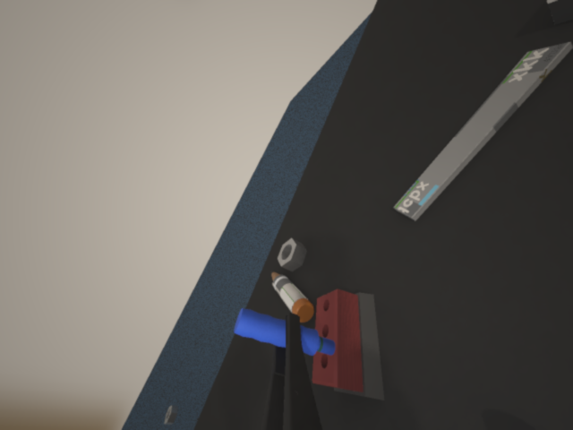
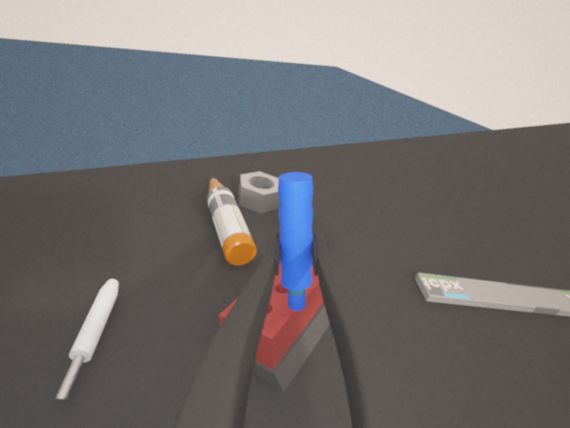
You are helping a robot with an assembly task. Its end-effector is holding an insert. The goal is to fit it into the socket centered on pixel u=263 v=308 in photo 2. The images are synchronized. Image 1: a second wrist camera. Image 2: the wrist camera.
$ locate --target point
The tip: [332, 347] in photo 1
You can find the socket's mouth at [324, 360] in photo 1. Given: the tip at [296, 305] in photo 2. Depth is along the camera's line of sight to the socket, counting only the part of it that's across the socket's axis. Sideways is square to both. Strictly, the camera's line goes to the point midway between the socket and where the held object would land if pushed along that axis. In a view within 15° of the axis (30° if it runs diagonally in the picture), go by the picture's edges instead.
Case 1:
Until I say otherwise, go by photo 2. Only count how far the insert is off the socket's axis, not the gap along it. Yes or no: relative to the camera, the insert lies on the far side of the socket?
No
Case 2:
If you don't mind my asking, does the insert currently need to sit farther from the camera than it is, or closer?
farther
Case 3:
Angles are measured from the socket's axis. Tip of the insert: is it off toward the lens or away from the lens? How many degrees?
Toward the lens, 2.5°
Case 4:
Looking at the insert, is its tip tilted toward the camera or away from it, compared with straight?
toward
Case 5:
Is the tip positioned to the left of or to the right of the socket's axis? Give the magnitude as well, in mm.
14.9 mm right
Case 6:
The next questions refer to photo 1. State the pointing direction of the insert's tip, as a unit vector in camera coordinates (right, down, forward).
[0.91, 0.37, 0.18]
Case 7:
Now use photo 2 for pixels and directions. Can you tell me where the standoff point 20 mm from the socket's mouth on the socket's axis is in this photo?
[261, 271]
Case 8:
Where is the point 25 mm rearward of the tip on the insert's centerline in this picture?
[296, 255]
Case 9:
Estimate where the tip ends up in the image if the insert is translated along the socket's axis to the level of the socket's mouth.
[296, 311]
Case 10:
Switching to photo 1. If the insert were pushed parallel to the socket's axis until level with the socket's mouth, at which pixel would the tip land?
[336, 348]
